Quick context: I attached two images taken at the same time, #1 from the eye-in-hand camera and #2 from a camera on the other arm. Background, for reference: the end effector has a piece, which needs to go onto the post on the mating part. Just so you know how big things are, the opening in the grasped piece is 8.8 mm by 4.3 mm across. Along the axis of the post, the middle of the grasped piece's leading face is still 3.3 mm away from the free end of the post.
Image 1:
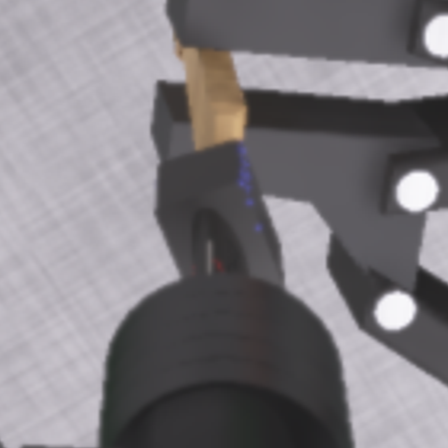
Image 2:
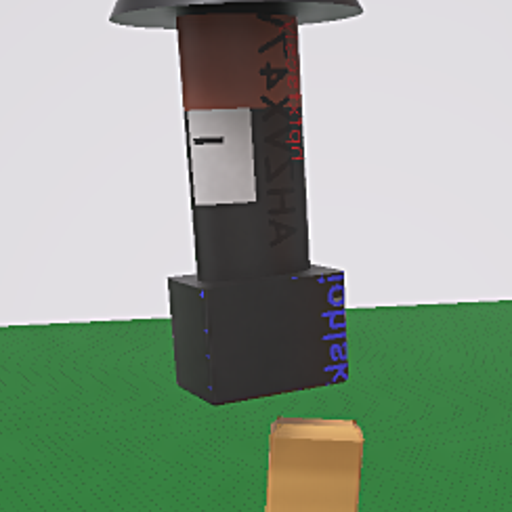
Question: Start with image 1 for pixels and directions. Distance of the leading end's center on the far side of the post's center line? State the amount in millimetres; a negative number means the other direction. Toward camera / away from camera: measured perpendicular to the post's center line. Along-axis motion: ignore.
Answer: 4.9
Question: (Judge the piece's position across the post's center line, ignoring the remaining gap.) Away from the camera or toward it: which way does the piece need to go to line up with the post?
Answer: toward
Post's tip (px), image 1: (223, 146)
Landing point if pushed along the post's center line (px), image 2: (260, 419)
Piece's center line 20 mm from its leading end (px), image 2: (247, 149)
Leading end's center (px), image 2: (262, 384)
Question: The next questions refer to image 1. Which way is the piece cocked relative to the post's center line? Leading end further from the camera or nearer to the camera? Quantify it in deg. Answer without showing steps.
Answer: 6 degrees nearer
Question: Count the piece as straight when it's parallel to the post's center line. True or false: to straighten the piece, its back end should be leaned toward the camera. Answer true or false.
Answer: true
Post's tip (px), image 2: (317, 422)
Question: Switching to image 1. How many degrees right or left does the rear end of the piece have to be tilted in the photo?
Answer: 4° right.
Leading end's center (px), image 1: (220, 206)
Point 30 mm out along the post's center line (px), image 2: (343, 69)
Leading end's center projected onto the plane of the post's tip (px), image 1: (218, 194)
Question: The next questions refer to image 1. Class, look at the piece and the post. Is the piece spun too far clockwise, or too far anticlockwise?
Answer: anticlockwise
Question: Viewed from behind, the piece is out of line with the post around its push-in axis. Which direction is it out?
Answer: Counterclockwise
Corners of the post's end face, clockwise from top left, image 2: (277, 415), (355, 419), (358, 429), (277, 425)
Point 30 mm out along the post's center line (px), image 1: (246, 267)
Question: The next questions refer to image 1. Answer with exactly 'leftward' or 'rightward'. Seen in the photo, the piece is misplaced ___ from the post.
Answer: leftward
